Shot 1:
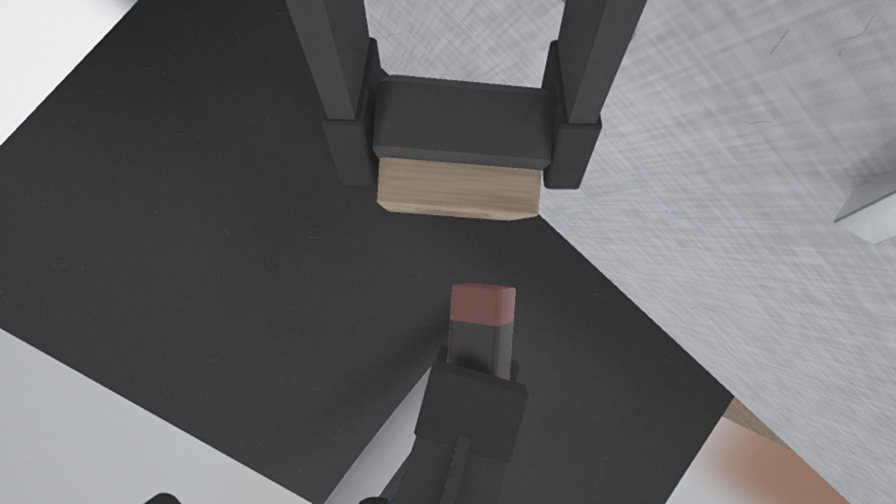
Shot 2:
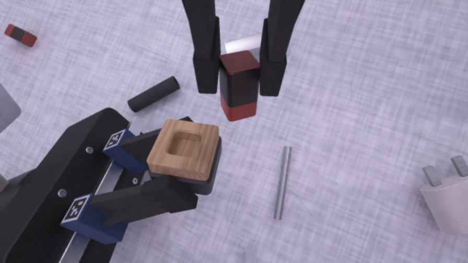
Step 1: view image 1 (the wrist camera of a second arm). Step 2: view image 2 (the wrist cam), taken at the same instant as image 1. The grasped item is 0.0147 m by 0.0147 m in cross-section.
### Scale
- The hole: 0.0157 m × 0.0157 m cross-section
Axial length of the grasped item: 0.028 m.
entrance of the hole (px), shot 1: (453, 213)
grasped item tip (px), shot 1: (484, 286)
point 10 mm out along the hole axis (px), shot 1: (450, 258)
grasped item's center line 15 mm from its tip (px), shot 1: (480, 339)
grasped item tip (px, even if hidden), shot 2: (238, 109)
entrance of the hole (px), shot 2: (184, 142)
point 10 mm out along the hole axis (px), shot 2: (182, 130)
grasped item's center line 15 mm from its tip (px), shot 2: (238, 85)
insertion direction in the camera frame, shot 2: [-0.04, 0.65, 0.76]
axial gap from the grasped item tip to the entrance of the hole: 18 mm
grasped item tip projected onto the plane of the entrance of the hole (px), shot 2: (236, 133)
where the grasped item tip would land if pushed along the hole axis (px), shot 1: (489, 220)

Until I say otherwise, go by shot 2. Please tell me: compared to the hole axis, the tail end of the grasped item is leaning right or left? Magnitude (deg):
2 deg left

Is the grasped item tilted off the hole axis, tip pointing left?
no

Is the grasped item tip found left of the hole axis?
no

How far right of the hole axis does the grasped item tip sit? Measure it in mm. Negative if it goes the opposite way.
28

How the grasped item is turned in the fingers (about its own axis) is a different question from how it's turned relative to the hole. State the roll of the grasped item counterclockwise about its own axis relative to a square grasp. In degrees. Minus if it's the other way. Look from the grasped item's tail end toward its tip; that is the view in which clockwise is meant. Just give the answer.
22

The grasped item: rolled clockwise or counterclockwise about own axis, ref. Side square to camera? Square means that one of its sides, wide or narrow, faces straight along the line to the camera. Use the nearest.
counterclockwise

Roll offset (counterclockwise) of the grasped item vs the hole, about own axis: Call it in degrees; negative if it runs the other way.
29

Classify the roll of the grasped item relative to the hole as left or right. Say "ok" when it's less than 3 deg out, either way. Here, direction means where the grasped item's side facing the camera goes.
right

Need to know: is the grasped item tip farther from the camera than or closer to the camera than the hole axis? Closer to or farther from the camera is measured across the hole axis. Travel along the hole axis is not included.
farther

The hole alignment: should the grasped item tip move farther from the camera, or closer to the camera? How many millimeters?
5 mm closer

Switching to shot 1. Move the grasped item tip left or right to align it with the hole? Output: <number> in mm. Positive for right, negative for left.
-9

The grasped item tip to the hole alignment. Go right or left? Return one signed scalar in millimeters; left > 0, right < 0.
9
